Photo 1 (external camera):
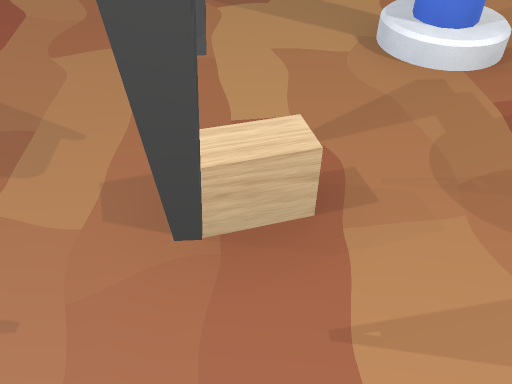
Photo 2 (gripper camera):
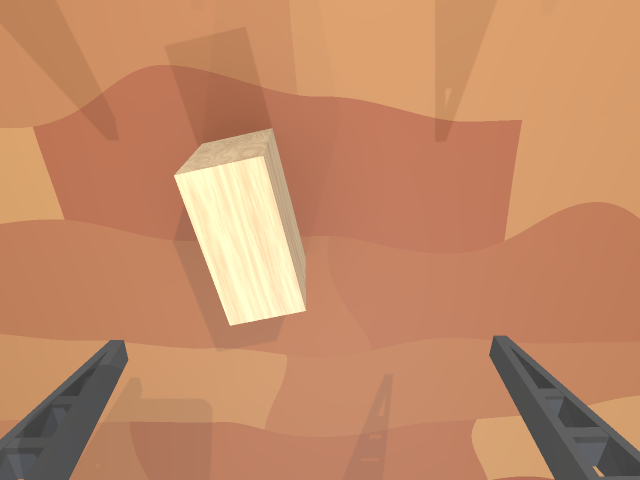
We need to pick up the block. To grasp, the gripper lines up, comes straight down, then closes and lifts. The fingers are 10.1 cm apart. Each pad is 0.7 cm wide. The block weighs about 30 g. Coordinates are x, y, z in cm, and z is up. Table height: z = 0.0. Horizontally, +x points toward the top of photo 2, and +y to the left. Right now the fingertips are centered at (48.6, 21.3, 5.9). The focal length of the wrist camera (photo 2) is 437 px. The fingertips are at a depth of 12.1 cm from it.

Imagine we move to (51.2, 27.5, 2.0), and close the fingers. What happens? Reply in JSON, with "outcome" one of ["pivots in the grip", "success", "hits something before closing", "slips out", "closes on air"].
{"outcome": "hits something before closing"}
